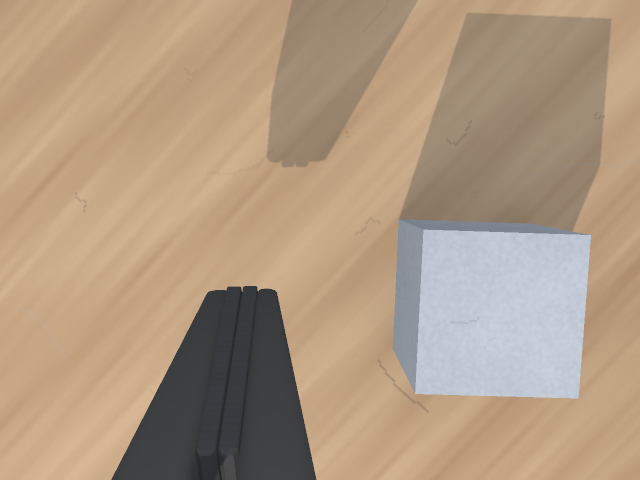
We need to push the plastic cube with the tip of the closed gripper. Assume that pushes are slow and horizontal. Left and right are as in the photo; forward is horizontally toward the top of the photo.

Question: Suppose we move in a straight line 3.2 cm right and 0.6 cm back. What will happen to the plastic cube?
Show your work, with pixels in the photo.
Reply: The push goes from [244, 307] to [455, 343].
In the photo, it goes mostly right.
The center of mass is at [479, 299]. Projected to the push's height, it's at [491, 308].
The push's line passes below the center of mass.
Pushing right, below the center of mass, turns it counterclockwise.
Answer: It slides, and turns counterclockwise by about 25° (seen from above).

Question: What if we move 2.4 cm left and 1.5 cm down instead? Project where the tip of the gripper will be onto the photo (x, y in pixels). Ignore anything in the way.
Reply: [111, 290]

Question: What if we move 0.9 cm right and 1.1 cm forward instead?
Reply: [303, 237]

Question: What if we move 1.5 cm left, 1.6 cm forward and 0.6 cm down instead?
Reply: [151, 201]

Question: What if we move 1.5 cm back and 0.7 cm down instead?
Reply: [250, 387]
